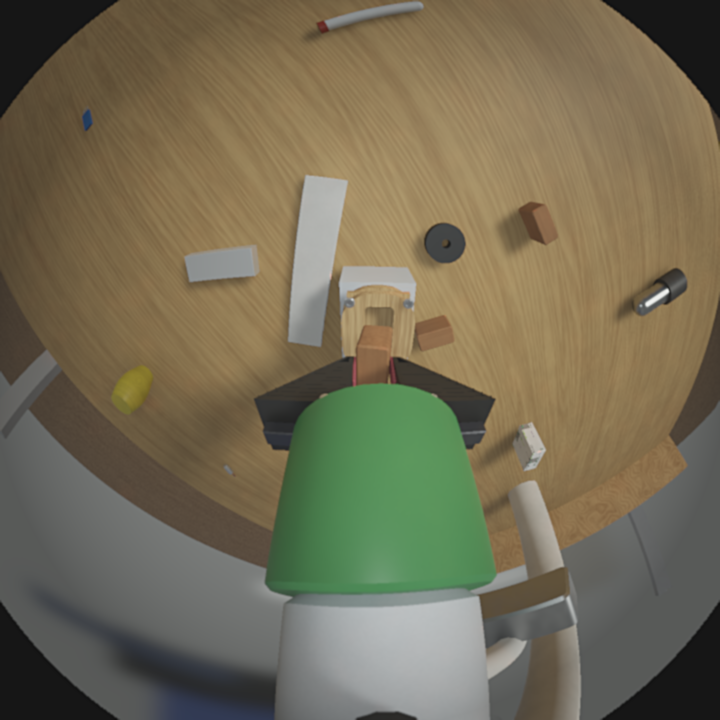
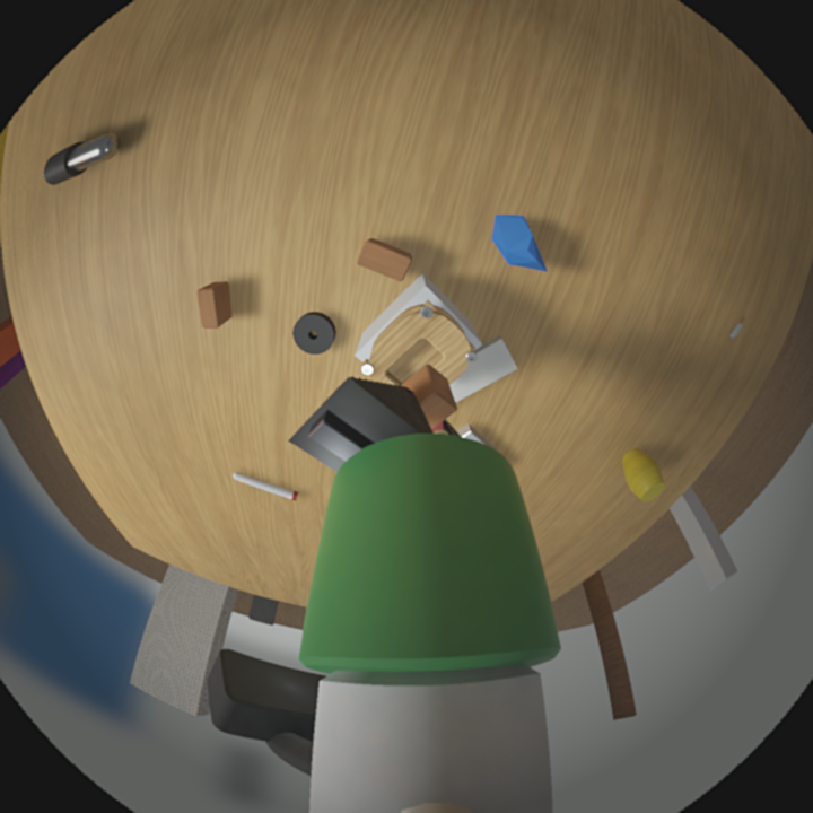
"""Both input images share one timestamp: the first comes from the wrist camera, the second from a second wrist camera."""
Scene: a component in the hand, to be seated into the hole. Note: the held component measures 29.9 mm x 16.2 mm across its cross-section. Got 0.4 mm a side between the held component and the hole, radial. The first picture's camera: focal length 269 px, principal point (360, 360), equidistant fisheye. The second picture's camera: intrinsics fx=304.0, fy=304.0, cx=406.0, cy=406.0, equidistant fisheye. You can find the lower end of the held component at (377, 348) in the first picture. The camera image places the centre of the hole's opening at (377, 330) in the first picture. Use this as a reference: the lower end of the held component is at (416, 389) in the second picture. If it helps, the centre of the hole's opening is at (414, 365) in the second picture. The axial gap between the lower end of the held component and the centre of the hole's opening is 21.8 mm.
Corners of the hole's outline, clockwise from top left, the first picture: (364, 308), (392, 308), (390, 350), (364, 350)
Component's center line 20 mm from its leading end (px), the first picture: (372, 369)
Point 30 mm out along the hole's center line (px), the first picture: (380, 358)
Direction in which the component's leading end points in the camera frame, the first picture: [0.17, -0.57, 0.80]
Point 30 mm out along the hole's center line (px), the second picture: (415, 395)
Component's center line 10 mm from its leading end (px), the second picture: (419, 402)
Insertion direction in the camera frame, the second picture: [0.01, -0.58, 0.81]
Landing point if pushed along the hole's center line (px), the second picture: (415, 368)
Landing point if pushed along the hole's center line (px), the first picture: (375, 329)
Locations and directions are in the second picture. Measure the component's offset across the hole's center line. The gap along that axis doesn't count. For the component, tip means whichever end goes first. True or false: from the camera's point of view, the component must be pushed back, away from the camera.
False
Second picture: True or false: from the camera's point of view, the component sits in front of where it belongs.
False
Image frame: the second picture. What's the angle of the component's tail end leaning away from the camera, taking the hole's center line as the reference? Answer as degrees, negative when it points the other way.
+7
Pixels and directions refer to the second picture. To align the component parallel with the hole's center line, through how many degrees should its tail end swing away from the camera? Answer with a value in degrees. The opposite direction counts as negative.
-7
